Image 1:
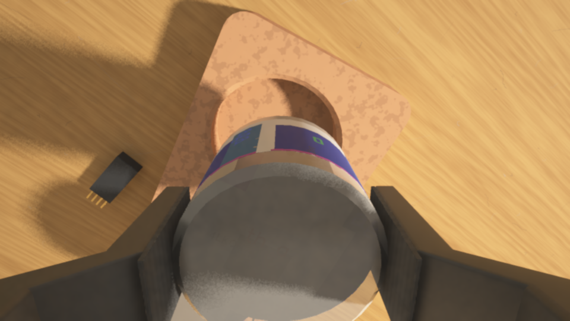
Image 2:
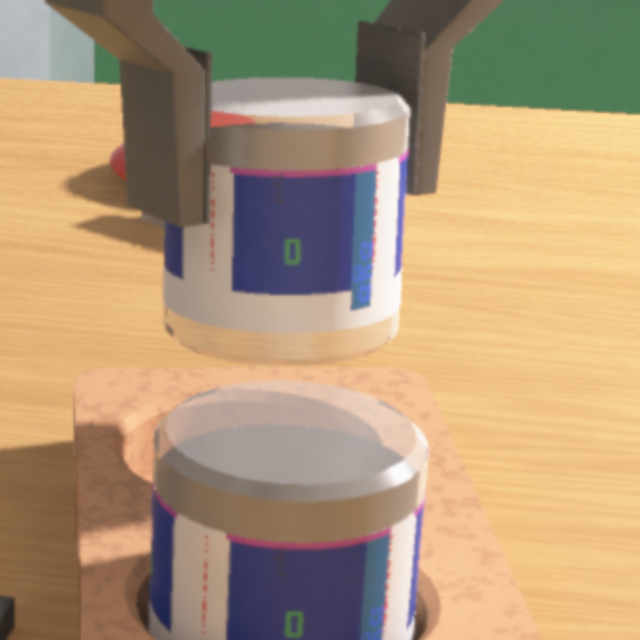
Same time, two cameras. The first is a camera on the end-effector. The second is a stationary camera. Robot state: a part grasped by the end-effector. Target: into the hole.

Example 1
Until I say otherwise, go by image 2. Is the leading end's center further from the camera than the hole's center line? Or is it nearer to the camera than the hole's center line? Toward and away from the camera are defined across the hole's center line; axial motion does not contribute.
Nearer
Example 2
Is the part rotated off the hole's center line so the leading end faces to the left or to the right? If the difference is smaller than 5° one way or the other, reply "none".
none
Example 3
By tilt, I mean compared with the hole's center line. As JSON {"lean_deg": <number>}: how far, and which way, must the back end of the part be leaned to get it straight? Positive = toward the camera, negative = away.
{"lean_deg": 5}
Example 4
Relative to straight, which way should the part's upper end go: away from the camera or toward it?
Its upper end should go toward the camera.
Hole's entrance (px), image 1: [273, 143]
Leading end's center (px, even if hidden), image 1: [280, 181]
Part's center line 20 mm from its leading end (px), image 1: [280, 209]
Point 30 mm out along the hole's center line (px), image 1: [268, 178]
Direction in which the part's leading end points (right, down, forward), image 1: [-0.01, -0.33, 0.94]
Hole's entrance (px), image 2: [248, 442]
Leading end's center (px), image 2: [279, 334]
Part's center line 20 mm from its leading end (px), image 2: [282, 233]
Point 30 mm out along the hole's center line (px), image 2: [254, 302]
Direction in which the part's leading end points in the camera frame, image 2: [0.01, 0.94, 0.34]
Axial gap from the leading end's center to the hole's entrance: 24.1 mm
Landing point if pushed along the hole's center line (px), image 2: [273, 446]
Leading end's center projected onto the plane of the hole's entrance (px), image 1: [282, 153]
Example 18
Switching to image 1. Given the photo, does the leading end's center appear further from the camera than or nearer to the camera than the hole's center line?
Further
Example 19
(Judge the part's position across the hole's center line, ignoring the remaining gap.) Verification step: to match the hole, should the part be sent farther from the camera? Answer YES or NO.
NO
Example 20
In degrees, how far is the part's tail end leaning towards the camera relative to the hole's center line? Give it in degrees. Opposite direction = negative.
5
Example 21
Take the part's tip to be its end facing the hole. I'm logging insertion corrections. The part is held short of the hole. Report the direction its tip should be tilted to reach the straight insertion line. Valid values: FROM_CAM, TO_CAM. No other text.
TO_CAM
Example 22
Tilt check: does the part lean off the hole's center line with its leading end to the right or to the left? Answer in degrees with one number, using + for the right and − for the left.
-1
